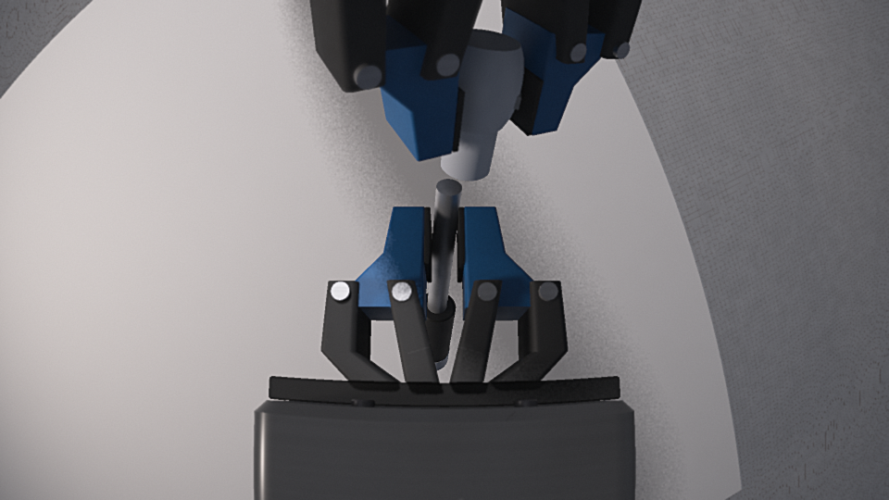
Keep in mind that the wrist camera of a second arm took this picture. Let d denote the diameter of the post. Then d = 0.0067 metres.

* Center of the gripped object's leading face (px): (465, 166)
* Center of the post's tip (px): (449, 187)
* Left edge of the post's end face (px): (436, 185)
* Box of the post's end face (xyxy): [436, 178, 462, 195]
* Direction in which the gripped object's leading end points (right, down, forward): [-0.11, 0.70, 0.71]
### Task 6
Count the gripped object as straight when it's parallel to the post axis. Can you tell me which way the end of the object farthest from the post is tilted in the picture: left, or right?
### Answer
Right
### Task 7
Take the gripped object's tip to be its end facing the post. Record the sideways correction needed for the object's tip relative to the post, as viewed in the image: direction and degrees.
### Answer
Right, 2°
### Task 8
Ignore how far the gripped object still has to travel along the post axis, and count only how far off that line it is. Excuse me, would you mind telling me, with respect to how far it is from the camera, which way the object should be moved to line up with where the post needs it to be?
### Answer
Nearer the camera
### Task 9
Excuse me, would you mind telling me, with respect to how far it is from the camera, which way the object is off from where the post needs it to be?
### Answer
Too far from the camera
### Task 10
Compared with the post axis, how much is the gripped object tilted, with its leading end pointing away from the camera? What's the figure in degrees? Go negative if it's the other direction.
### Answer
-3
